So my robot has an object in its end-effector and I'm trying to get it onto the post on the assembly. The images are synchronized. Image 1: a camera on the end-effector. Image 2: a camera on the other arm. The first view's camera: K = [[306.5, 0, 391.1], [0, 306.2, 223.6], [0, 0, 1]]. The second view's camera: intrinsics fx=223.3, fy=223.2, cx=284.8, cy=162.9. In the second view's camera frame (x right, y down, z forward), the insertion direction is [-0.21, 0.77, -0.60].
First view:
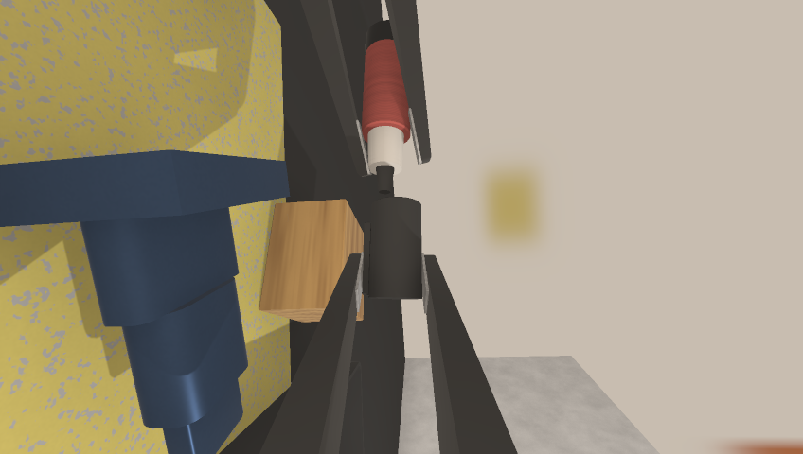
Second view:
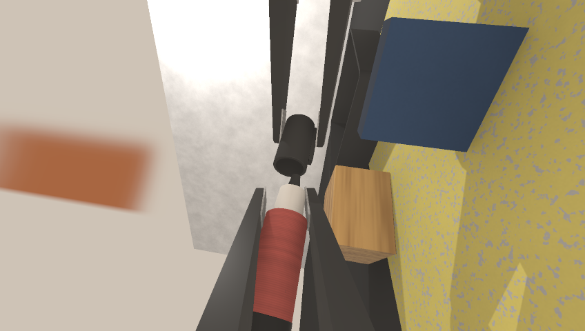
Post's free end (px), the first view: [384, 192]
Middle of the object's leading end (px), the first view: [396, 205]
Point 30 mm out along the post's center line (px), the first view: [382, 269]
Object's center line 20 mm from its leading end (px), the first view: [395, 256]
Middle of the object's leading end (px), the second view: [289, 167]
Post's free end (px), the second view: [296, 176]
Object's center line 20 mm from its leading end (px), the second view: [296, 141]
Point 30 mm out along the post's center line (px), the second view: [304, 137]
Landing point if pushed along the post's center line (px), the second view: [287, 175]
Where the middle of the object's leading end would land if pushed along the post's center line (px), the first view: [396, 192]
